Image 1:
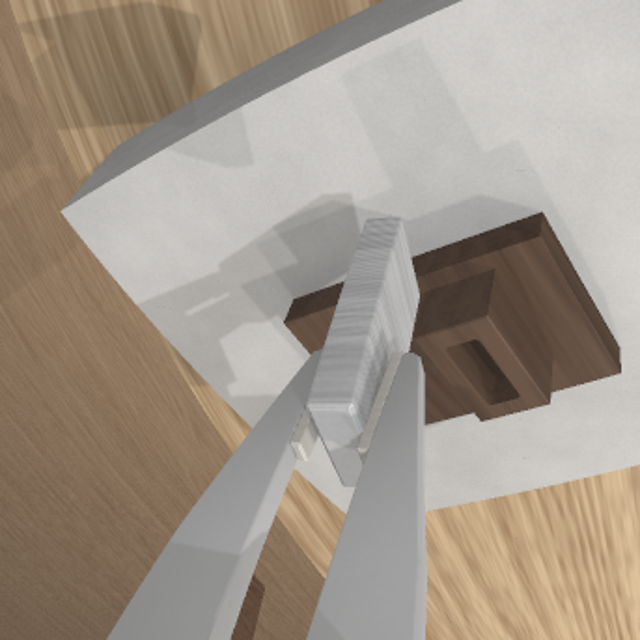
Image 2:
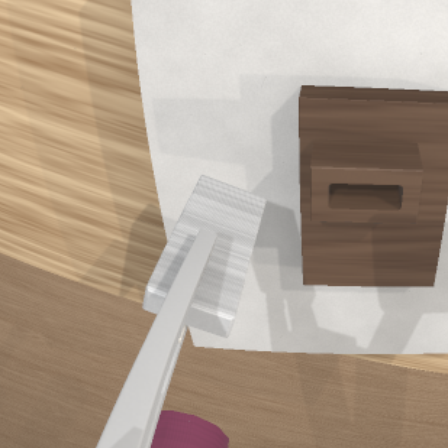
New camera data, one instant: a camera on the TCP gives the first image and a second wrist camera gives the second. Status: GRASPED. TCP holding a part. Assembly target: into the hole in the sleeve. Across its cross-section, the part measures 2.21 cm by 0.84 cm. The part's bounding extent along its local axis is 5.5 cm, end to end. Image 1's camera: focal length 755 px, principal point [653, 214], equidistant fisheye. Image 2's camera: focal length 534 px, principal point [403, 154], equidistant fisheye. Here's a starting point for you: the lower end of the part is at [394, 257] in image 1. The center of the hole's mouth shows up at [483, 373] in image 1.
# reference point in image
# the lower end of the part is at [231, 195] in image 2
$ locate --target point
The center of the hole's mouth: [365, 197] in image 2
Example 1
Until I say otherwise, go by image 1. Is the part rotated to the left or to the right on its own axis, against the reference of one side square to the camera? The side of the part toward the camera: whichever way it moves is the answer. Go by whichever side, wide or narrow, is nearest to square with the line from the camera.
Left
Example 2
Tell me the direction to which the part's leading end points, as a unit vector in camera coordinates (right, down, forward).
[-0.11, -0.55, 0.83]
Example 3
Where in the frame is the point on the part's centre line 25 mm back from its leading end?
[374, 333]
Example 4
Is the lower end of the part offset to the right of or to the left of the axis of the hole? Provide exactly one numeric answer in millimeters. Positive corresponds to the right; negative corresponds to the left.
-27
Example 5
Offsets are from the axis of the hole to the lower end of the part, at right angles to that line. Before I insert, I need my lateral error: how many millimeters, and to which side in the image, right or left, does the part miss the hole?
27 mm, left
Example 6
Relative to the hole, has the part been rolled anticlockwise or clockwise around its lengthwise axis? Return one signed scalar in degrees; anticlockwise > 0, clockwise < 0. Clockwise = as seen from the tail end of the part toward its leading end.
-20
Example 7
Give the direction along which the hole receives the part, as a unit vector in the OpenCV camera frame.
[-0.06, -0.58, 0.81]
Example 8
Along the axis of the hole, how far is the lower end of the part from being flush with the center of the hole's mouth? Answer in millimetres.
2 mm
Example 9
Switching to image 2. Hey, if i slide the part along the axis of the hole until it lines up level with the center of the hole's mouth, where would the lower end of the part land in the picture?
[232, 191]
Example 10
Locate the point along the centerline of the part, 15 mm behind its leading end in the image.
[221, 221]
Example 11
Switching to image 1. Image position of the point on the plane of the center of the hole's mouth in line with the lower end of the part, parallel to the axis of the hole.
[395, 251]
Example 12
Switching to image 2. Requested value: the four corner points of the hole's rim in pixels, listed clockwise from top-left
[328, 183], [403, 185], [401, 210], [328, 208]
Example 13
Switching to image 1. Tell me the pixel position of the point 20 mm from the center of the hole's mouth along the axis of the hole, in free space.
[475, 435]
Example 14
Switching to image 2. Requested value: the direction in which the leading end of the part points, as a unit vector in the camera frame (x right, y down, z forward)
[-0.07, -0.45, 0.89]
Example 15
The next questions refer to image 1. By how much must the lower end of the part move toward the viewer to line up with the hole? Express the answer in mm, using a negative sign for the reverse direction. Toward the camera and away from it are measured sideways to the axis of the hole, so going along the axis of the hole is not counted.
-33
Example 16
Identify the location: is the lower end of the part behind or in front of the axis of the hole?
In front
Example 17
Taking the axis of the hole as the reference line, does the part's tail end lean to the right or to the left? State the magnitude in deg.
2 degrees right
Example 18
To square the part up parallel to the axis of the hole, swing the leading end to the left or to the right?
Right
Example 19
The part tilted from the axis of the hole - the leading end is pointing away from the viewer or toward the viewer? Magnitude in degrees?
3 degrees away
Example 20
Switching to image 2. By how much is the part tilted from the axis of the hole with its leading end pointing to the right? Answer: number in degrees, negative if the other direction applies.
1
